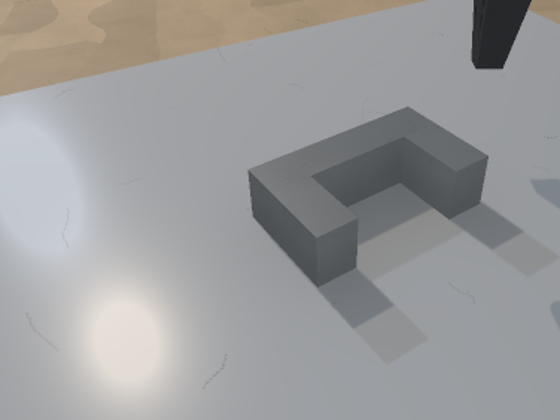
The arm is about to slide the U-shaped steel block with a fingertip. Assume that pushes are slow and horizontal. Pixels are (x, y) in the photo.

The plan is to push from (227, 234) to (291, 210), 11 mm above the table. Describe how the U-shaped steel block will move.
It slides along with almost no turn.
